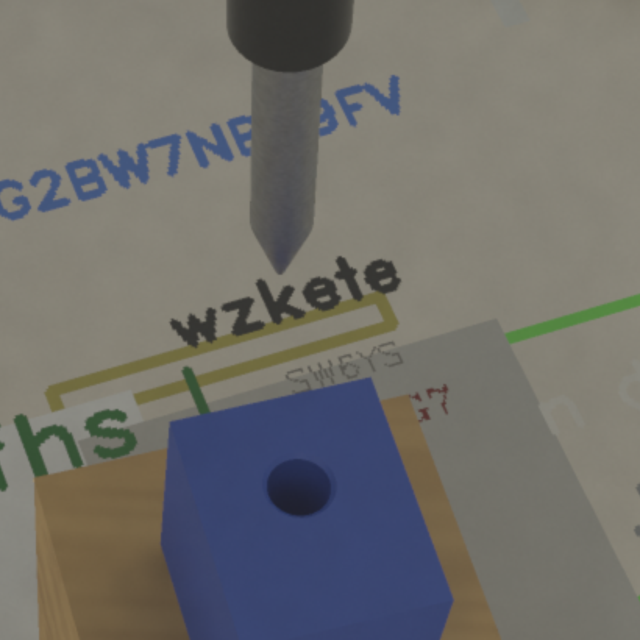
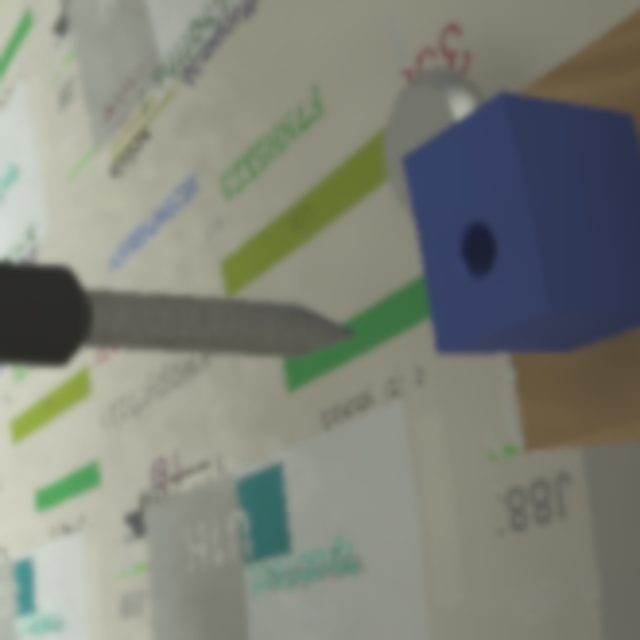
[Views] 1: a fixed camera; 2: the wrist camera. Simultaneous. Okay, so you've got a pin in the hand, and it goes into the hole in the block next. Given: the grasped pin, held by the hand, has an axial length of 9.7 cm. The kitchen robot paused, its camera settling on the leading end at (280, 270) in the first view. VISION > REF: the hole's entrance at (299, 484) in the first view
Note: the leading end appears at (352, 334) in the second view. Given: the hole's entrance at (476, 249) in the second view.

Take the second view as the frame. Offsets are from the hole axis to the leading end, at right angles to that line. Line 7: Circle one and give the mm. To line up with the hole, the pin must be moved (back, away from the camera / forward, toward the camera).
Back, away from the camera, 3.8 mm
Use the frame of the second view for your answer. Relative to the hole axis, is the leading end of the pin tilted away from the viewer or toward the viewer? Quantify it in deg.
Away, 4 degrees
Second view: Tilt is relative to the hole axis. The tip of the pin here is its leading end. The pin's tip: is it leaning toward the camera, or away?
away
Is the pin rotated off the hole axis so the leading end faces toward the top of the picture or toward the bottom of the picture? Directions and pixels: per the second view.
Down
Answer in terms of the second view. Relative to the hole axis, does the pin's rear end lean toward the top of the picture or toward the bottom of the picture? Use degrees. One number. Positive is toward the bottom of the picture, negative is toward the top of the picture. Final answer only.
-3
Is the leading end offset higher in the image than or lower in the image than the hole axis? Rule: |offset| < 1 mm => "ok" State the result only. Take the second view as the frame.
Lower
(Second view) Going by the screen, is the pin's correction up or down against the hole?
The correction is up on the screen.
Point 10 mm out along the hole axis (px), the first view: (308, 436)
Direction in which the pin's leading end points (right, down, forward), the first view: [0.04, 0.44, 0.90]
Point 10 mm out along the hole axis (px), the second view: (420, 247)
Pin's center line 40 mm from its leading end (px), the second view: (42, 315)
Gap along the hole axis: 23.8 mm
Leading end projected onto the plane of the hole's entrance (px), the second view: (495, 334)
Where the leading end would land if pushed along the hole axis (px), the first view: (261, 399)
